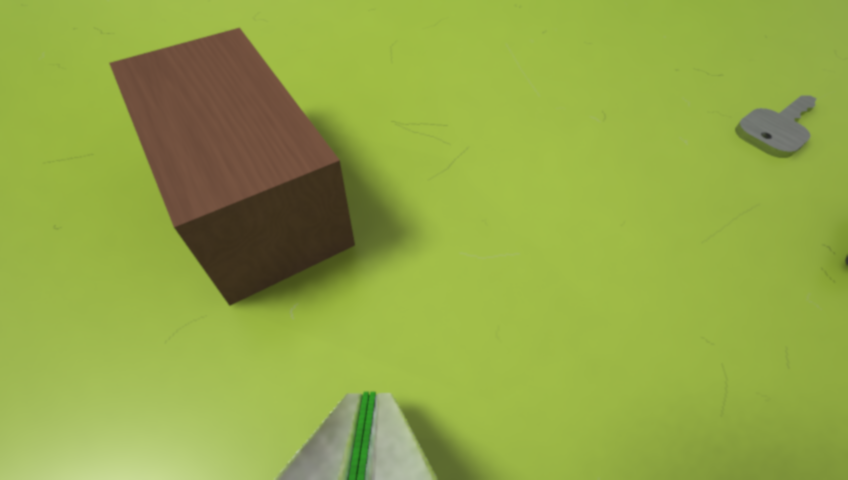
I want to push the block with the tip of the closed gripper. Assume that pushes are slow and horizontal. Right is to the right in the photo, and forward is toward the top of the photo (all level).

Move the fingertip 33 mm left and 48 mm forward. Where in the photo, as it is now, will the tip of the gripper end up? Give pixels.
(270, 235)

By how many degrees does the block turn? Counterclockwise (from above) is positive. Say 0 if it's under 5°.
0

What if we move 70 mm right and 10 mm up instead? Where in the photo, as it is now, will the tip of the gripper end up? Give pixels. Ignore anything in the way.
(696, 391)

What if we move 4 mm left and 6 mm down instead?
(354, 411)
